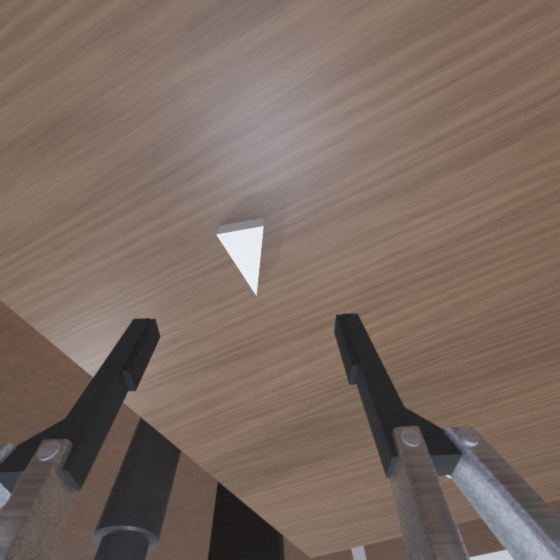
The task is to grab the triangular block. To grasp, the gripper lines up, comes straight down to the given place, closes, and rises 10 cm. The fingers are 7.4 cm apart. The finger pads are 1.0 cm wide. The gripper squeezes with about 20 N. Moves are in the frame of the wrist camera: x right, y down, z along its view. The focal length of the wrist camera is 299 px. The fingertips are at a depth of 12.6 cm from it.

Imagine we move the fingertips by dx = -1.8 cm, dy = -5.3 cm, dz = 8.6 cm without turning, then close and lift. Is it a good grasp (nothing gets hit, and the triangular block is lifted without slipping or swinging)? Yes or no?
Yes

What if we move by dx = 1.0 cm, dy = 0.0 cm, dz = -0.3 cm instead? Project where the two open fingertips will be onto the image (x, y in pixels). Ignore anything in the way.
[179, 328] and [359, 324]

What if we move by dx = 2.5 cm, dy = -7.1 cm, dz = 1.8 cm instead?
[226, 172] and [379, 171]

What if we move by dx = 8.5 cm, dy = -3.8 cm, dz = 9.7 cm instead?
[326, 255] and [425, 253]
